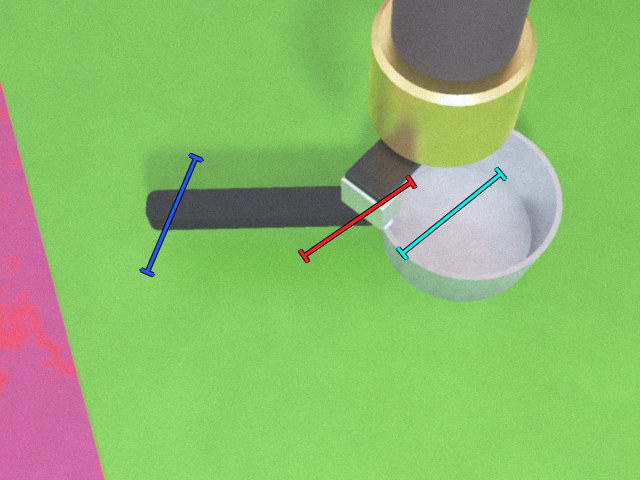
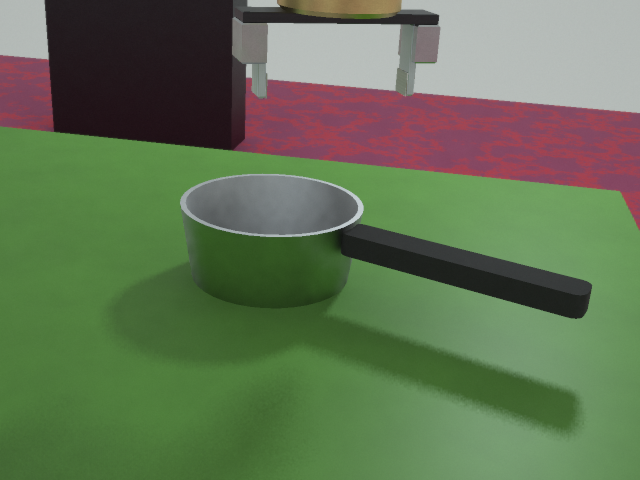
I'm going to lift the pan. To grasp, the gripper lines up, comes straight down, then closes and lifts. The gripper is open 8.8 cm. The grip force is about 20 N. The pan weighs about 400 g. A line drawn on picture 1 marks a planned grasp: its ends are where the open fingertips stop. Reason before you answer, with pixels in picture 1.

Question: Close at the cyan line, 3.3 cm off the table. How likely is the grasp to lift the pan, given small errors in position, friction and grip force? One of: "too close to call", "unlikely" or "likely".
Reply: Open fingertips: [402, 253] and [500, 173]
Way in: a finger hits the pan at [393, 234].
Answer: unlikely
